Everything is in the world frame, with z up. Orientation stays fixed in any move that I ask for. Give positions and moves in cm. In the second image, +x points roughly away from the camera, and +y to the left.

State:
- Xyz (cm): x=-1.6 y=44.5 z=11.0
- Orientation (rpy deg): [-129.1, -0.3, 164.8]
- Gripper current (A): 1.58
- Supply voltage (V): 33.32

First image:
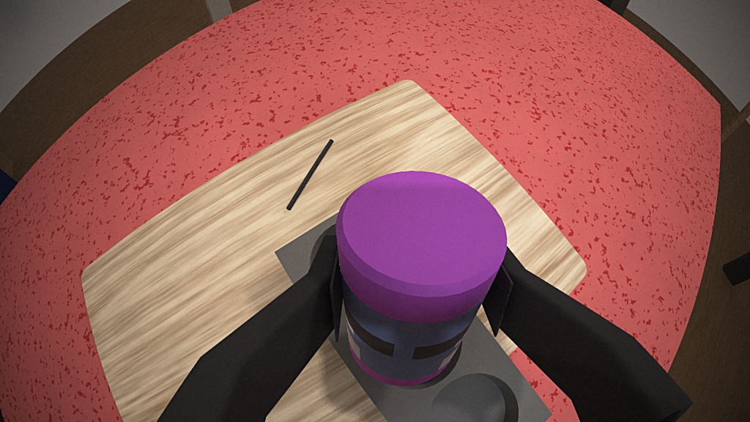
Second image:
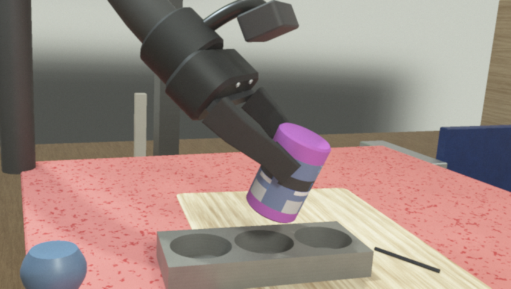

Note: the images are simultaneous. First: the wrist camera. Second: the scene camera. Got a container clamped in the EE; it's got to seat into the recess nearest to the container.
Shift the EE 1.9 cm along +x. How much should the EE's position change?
x=1.9 y=0.0 z=0.0
